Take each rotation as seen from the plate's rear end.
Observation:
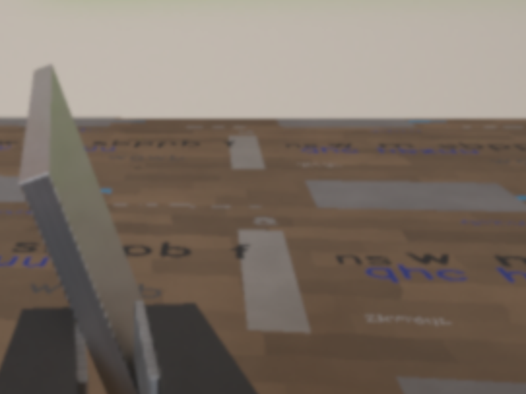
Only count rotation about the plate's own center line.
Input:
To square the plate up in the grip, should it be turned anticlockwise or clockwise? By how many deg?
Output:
Clockwise, 19°
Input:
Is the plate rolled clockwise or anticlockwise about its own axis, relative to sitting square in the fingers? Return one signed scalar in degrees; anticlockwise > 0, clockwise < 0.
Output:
+19
